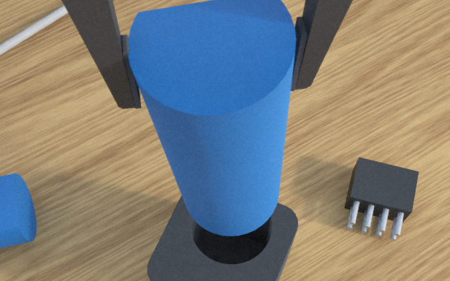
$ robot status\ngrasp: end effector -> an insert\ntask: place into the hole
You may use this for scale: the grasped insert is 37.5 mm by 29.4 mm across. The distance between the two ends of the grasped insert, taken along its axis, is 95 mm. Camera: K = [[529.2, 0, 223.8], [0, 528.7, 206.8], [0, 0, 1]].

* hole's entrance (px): (231, 224)
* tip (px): (231, 190)
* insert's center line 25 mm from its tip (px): (227, 164)
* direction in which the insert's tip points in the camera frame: [0.06, 0.32, 0.95]
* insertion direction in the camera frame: [0.02, 0.36, 0.93]
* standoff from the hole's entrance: 41.0 mm
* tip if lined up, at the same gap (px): (230, 190)
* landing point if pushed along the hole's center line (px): (231, 224)
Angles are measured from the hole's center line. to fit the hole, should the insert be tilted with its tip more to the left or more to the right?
left
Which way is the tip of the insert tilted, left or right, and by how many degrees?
Right, 2 degrees
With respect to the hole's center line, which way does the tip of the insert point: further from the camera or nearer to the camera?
further
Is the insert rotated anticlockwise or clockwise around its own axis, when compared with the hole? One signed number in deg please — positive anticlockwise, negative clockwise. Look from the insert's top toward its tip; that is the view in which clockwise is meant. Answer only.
+32
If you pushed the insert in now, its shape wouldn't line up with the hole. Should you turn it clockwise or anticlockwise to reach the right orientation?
Turn it clockwise.
